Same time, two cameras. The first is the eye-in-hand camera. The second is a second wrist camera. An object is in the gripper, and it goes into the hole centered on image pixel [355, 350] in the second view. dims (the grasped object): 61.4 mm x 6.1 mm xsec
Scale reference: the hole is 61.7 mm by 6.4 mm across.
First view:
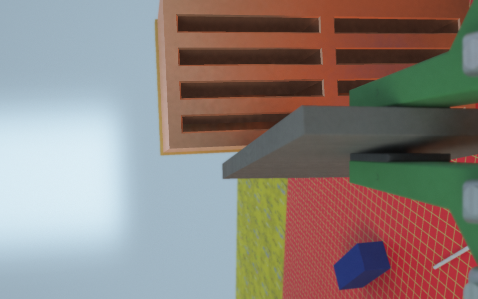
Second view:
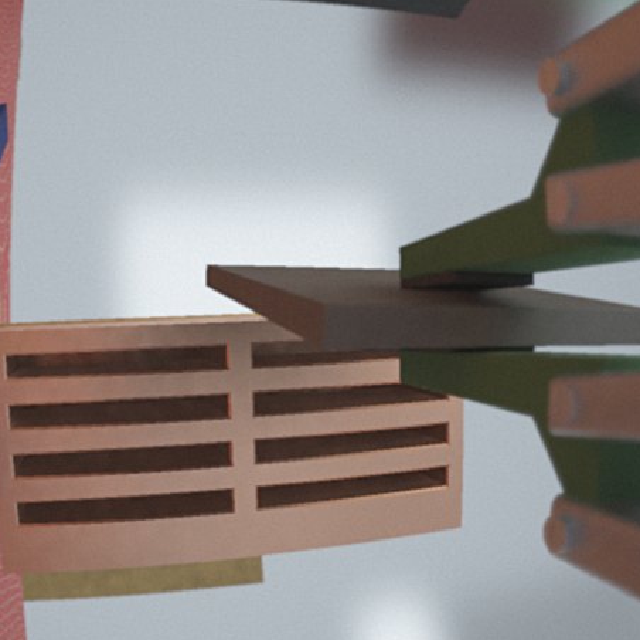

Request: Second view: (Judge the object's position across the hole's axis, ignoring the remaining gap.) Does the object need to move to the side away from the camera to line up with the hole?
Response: Yes
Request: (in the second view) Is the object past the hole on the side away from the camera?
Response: No
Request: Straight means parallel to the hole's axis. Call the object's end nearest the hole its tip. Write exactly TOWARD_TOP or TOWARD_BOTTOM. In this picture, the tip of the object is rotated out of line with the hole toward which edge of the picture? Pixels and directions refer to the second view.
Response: TOWARD_TOP
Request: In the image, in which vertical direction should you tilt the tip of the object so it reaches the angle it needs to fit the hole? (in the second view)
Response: Down
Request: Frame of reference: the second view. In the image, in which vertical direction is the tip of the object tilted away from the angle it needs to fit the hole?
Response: Up
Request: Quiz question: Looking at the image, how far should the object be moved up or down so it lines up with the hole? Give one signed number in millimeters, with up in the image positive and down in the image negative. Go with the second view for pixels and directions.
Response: -20.5 mm
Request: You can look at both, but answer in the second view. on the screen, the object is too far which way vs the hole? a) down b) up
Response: b
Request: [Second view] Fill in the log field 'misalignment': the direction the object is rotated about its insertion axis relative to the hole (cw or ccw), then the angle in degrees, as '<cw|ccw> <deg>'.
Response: cw 2
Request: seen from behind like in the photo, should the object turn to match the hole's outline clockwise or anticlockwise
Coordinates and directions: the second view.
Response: anticlockwise
